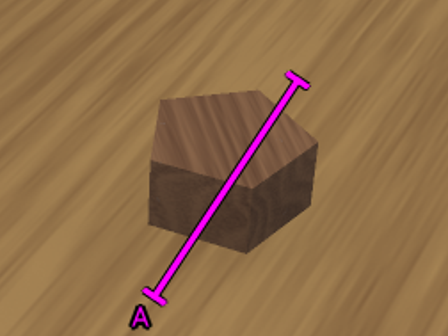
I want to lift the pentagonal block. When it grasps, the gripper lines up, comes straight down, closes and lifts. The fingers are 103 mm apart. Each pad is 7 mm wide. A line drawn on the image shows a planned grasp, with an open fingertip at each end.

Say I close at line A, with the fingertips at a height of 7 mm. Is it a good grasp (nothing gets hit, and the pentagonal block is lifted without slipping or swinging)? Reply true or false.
true
